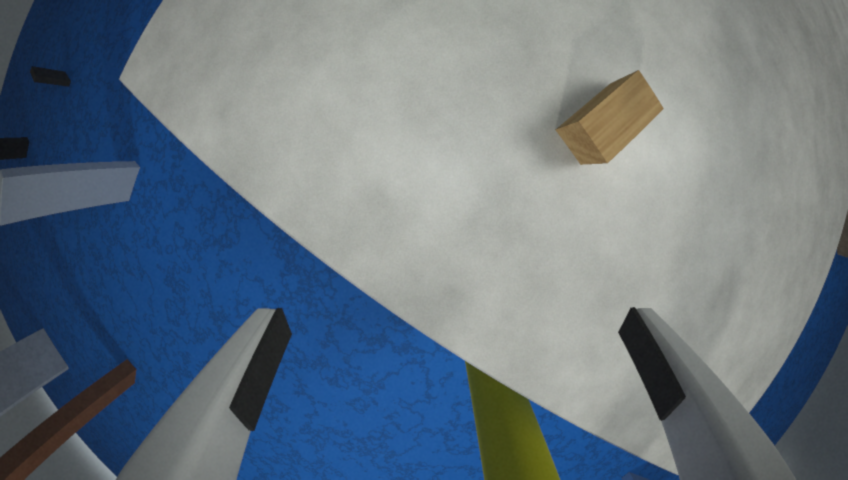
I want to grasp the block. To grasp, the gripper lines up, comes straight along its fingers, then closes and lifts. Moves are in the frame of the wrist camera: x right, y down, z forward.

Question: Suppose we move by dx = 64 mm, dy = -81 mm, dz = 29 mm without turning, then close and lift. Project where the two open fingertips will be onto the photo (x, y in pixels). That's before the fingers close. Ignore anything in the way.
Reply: (476, 103) and (679, 131)

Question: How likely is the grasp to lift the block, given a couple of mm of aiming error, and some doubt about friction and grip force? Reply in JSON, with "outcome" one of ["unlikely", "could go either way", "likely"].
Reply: {"outcome": "could go either way"}

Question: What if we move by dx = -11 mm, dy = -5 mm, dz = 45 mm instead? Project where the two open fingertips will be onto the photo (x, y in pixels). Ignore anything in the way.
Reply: (305, 284) and (546, 287)

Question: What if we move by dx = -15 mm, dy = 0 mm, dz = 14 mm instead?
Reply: (266, 308) and (567, 314)

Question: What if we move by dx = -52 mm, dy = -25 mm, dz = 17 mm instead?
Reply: (196, 240) and (466, 243)

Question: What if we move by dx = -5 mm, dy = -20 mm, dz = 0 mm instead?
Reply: (272, 256) and (616, 259)

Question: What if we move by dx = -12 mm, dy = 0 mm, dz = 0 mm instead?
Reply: (256, 318) and (594, 322)

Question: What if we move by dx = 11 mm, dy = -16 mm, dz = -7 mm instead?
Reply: (311, 274) and (664, 272)

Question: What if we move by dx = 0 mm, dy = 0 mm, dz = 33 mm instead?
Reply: (320, 301) and (579, 302)
